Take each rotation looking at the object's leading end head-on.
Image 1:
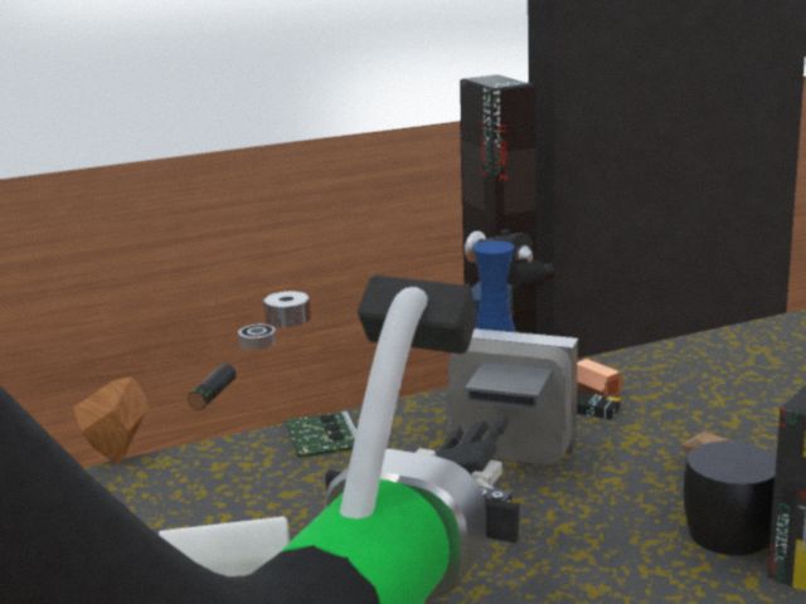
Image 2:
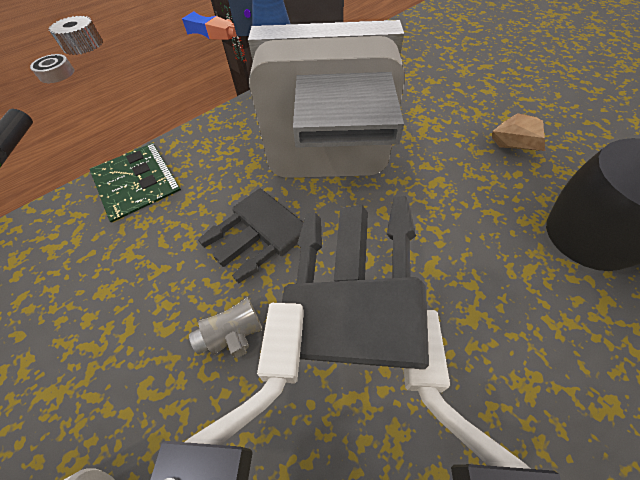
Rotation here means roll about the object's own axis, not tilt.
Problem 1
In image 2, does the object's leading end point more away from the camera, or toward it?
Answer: Away
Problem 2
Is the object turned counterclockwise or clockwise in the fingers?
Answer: Clockwise
